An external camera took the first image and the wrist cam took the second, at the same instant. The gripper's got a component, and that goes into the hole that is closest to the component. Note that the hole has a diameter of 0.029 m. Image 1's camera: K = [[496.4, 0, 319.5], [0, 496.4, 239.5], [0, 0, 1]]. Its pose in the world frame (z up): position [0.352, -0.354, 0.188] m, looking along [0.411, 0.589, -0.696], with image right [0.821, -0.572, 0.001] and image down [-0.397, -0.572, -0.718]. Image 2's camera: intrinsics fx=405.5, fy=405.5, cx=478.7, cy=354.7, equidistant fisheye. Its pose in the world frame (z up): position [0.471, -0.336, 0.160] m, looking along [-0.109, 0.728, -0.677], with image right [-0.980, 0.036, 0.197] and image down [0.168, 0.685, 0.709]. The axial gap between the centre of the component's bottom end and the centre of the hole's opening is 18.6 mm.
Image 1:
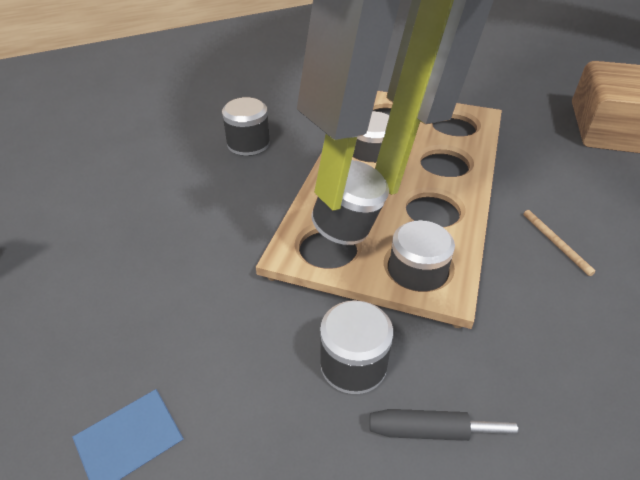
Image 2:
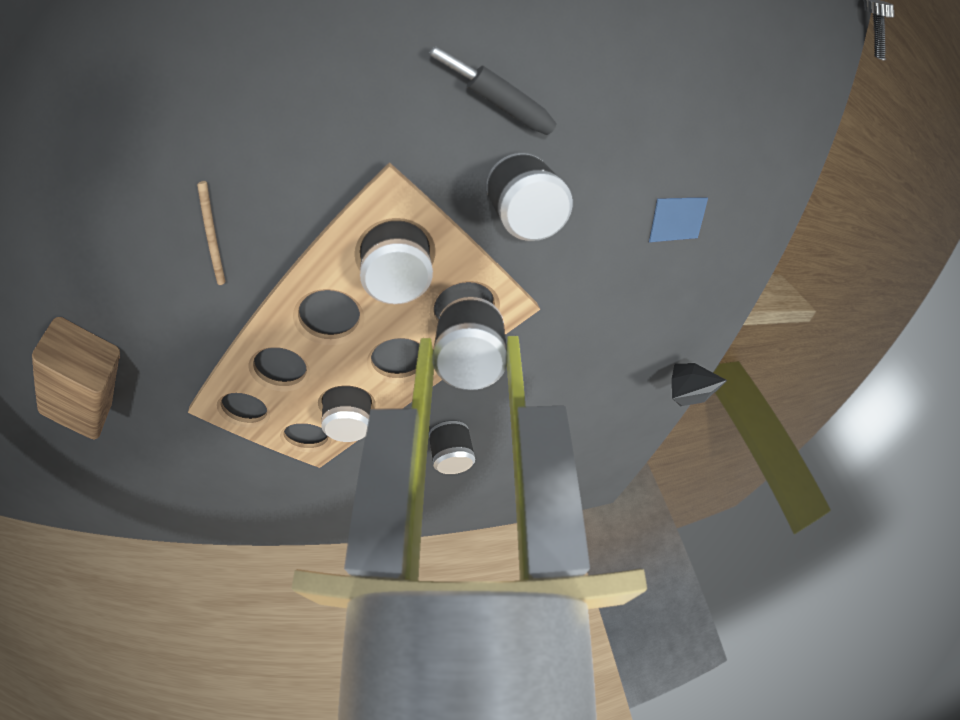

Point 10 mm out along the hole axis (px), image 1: (328, 228)
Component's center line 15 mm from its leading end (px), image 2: (470, 344)
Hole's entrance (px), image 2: (465, 310)
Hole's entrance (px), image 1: (328, 244)
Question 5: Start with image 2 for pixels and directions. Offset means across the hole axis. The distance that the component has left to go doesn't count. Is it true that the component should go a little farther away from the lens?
Yes
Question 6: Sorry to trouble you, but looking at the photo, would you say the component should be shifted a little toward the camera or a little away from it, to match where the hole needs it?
away
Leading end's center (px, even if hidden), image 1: (339, 224)
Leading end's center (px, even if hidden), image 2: (471, 324)
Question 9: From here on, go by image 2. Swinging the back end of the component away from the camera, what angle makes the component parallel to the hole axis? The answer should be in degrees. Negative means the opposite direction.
13.3
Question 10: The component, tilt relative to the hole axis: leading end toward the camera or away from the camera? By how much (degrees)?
13.3 deg away
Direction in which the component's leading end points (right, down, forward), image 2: [0.00, -0.57, 0.82]
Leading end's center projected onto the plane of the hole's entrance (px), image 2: (463, 297)
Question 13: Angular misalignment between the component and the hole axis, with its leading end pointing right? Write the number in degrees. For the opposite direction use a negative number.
8.8
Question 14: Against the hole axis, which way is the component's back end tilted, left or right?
Left
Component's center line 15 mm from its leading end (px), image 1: (349, 201)
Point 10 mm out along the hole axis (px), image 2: (469, 324)
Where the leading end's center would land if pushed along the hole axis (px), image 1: (338, 253)
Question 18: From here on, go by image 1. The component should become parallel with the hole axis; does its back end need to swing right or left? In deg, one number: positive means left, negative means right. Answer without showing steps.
15.6
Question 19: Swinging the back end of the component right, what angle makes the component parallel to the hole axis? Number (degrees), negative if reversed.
-15.6
